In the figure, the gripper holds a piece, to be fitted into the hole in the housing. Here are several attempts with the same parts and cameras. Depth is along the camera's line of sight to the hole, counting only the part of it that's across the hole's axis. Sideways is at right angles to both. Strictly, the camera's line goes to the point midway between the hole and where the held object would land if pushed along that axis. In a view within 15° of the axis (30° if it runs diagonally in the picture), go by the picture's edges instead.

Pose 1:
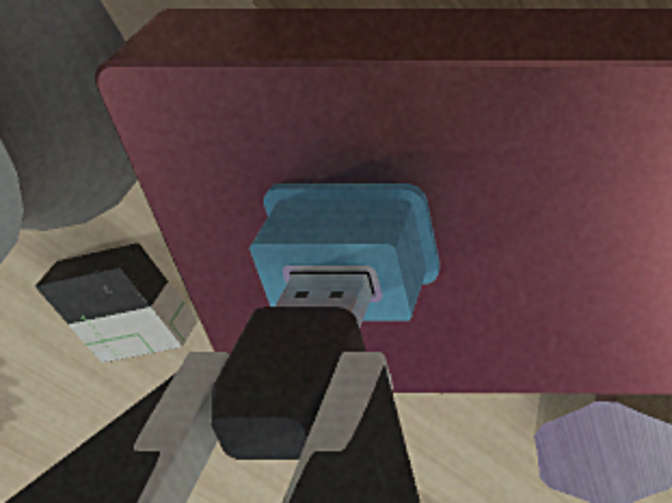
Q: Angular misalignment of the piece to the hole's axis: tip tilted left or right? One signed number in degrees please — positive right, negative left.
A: 0

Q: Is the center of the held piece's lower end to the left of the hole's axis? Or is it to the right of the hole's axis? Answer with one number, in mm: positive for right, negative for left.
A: 0.0

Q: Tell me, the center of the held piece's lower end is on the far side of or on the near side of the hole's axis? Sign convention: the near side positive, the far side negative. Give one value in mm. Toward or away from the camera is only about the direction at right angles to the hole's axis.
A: 0.0

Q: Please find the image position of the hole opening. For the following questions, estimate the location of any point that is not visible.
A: (333, 284)

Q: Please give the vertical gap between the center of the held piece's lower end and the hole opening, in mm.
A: 0.2 mm

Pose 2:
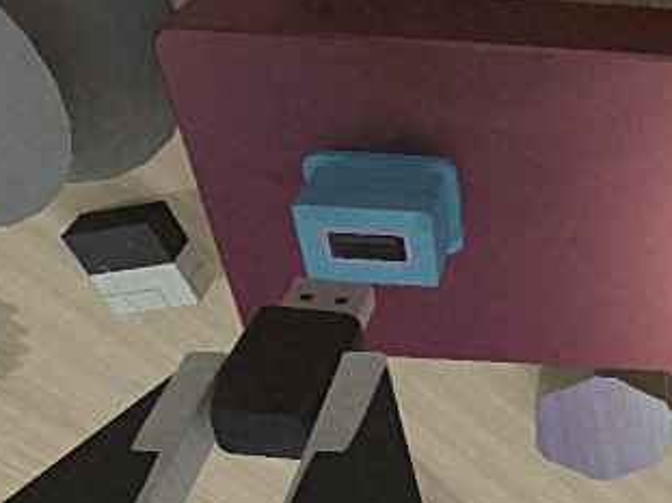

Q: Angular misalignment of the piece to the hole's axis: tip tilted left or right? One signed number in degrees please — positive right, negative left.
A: 2

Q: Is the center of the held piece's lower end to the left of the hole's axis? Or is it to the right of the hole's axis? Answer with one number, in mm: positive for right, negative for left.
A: -1.7

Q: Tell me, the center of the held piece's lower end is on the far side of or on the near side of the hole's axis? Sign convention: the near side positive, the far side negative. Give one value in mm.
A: -1.6

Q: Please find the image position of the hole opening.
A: (367, 247)

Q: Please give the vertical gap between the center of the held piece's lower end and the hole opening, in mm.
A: 11.8 mm

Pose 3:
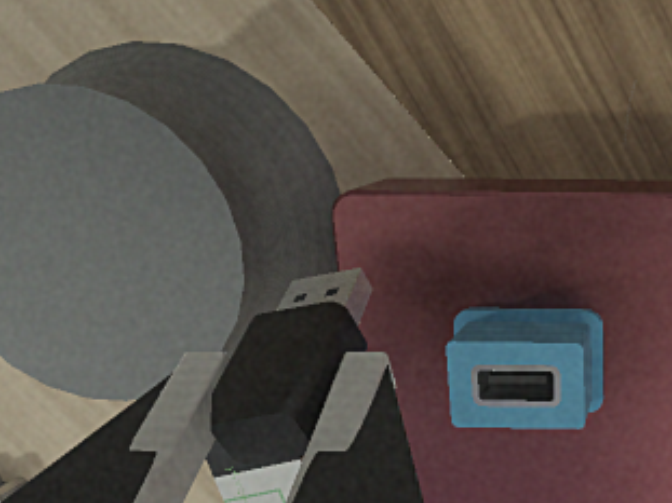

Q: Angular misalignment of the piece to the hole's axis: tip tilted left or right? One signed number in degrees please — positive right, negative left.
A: -1

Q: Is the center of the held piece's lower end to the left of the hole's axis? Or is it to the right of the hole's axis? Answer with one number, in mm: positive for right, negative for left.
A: -28.3

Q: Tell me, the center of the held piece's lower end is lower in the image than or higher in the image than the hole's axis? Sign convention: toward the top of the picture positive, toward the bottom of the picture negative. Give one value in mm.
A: 17.3

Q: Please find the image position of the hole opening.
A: (516, 385)

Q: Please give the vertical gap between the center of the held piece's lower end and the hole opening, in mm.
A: 1.3 mm
